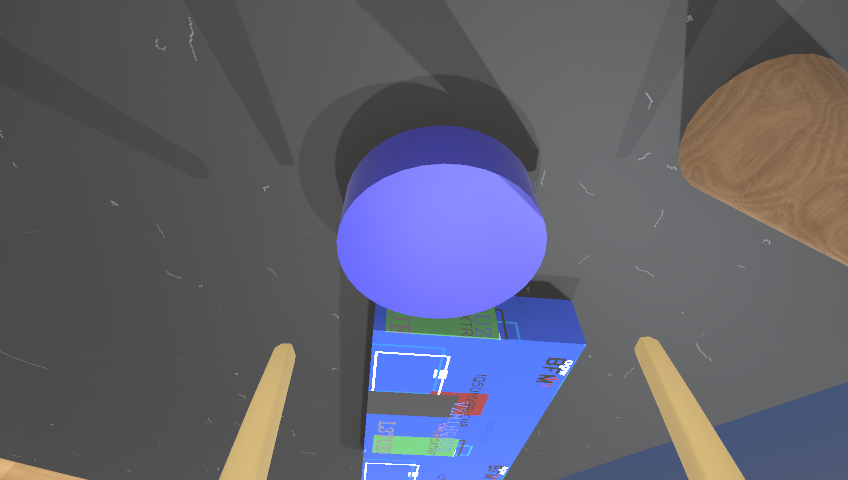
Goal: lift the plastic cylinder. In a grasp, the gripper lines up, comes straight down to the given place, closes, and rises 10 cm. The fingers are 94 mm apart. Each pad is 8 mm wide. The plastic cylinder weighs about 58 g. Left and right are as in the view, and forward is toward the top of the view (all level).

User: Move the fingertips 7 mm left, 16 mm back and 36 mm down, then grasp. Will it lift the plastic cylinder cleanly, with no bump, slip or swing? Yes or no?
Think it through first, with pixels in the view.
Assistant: Open fingertips: (304, 290) and (566, 285)
Their height above the table: 11 mm
Way in: clear.
The fingers overlap it by 10 mm from their tips.
They meet a corner or a slope.
That's too steep for friction to hold.
Answer: No

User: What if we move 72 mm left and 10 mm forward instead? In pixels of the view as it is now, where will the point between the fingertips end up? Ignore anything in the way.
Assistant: (186, 326)

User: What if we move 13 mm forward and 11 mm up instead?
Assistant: (471, 352)

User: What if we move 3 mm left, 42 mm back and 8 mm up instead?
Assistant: (448, 443)

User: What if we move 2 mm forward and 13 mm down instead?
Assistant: (462, 305)

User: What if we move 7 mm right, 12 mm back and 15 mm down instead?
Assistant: (479, 329)

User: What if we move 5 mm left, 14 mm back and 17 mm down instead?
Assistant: (444, 328)

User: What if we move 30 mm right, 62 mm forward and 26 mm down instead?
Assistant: (604, 88)
